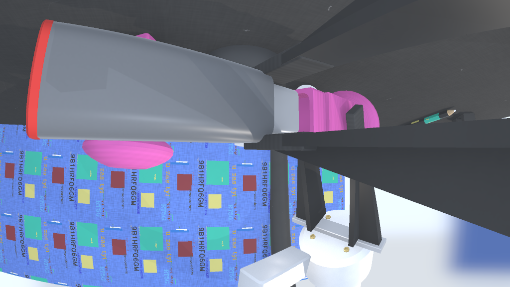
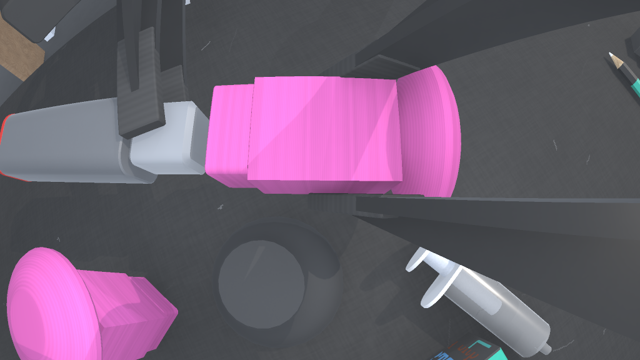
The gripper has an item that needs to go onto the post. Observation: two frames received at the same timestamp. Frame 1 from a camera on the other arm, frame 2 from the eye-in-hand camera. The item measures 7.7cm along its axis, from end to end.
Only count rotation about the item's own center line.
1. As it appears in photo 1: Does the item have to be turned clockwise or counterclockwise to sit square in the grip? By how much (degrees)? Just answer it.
clockwise, 9°
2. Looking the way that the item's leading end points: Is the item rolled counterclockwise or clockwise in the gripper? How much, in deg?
clockwise, 9°
